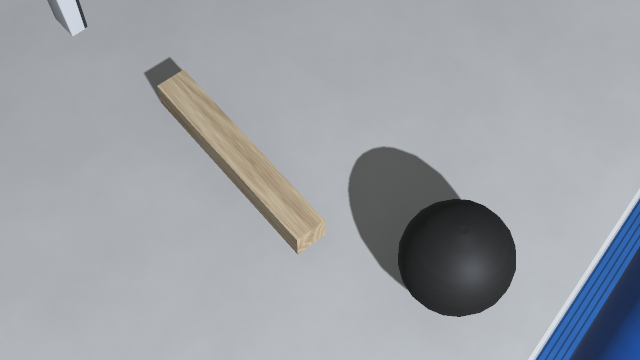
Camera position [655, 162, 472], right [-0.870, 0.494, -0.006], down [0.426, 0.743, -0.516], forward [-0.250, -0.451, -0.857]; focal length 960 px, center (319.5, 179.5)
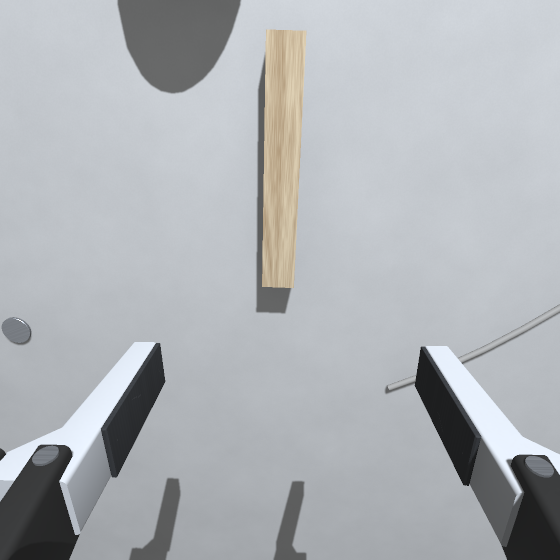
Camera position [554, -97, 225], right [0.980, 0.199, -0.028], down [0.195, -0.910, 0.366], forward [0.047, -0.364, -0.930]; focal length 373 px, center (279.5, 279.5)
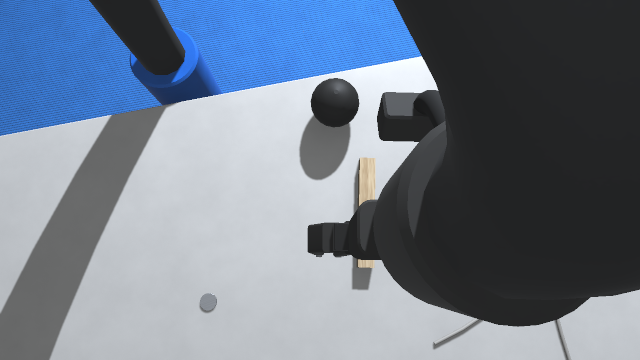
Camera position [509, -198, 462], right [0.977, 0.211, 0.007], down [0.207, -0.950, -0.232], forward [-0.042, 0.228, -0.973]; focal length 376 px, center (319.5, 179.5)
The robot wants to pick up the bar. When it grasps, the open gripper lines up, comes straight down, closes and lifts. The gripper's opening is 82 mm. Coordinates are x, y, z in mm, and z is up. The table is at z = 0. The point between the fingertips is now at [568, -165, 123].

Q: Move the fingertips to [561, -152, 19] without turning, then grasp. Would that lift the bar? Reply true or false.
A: false

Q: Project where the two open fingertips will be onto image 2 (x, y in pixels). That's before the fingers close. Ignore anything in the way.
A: [211, 236] and [356, 237]

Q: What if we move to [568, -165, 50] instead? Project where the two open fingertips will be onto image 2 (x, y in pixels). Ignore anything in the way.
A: [208, 280] and [371, 282]

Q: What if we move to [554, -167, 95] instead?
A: [151, 318] and [360, 321]
